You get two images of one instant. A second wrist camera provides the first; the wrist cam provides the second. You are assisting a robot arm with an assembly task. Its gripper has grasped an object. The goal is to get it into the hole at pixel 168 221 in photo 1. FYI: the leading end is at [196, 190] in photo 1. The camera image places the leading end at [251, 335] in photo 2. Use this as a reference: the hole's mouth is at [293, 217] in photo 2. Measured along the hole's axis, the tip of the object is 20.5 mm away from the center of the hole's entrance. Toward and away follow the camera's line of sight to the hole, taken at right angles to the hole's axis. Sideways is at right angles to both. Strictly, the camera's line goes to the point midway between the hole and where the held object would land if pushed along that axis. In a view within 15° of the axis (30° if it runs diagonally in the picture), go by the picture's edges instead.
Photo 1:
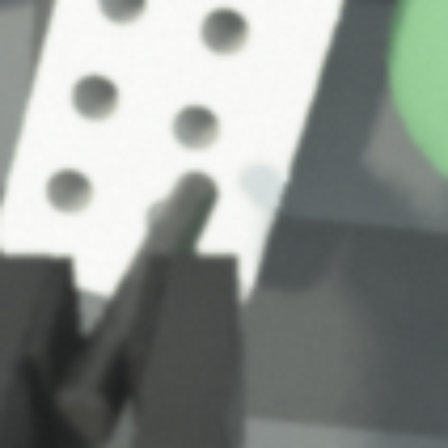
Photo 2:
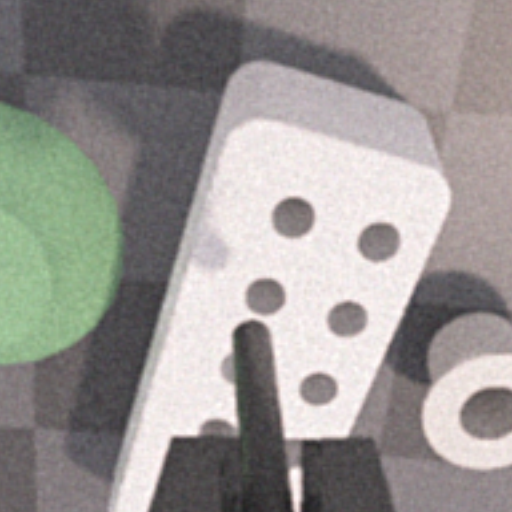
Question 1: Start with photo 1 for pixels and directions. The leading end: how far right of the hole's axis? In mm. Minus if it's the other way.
2.5

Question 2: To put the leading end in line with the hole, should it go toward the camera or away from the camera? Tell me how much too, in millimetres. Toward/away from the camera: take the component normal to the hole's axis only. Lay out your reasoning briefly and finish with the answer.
Photo 1: leading end at [196, 190], hole at [168, 221]
Photo 2: leading end at [251, 335], hole at [293, 217]
Let g be the gap along the axis, d the offset away from photo 1's camera, and s the offset to the right in photo 1
s ≈ 2.5 mm
In photo 1 it looks -5.7 mm out along the axis: 0.4 g + 0.92 d - 0.01 s = -5.7
In photo 2 it looks 19.7 mm out along the axis: 0.4 g - 0.83 d - 0.4 s = 19.7
Solving: g = 20.5 mm, d = -15.1 mm
So: Away, 15.1 mm
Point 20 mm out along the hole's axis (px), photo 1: [148, 271]
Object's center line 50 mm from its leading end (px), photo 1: [118, 344]
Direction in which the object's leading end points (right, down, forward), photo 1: [0.07, -0.24, 0.97]
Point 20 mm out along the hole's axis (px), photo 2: [296, 265]
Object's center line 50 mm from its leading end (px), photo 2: [267, 505]
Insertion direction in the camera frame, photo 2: [0.04, -0.64, 0.77]
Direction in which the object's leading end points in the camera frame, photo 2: [-0.01, -0.64, 0.77]
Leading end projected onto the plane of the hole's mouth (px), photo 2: [251, 283]
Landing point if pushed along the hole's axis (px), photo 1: [212, 145]

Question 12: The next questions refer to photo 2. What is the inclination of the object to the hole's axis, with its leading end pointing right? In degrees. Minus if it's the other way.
-3

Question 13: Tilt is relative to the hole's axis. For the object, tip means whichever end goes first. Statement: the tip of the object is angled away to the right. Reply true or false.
false

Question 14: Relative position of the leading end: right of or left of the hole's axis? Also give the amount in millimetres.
Left, 8.2 mm

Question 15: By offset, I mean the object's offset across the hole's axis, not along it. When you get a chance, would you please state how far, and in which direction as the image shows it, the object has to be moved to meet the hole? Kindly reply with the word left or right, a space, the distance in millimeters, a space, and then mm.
right 8.2 mm
